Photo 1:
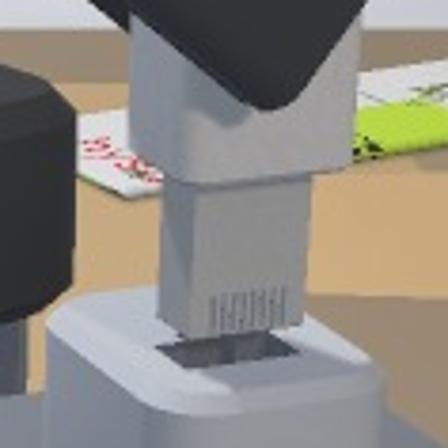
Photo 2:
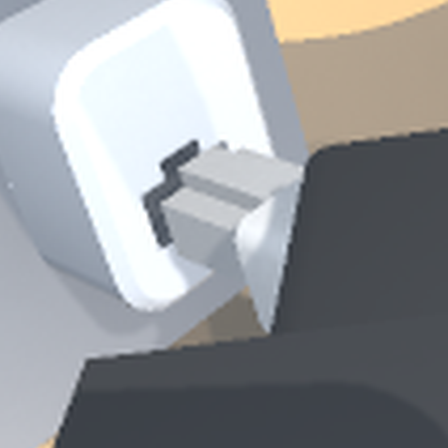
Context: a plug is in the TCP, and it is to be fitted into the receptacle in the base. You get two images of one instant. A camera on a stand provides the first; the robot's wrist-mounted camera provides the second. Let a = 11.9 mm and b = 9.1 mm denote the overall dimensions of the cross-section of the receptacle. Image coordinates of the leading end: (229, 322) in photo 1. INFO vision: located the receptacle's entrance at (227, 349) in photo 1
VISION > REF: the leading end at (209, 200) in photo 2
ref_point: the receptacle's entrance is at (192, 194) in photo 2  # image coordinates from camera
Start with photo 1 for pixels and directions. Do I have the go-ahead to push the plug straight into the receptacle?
Yes. It's lined up and straight, so push it straight in.
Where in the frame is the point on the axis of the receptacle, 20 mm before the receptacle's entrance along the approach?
(238, 133)
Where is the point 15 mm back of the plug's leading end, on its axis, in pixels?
(238, 160)
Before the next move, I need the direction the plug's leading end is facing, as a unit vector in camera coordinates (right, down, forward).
[-0.02, 0.87, 0.48]
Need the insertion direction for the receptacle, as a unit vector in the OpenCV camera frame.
[-0.02, 0.87, 0.49]
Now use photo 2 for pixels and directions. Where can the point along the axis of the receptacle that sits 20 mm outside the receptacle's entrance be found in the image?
(323, 243)
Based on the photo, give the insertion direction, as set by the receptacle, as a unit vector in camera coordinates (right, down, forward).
[-0.75, -0.23, 0.61]
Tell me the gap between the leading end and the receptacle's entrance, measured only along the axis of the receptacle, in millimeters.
2.6 mm
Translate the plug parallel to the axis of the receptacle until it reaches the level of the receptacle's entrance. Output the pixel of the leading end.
(193, 194)
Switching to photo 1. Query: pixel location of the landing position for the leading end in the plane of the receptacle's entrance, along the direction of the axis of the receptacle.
(228, 349)
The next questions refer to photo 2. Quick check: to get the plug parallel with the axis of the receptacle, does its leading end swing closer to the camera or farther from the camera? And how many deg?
0°
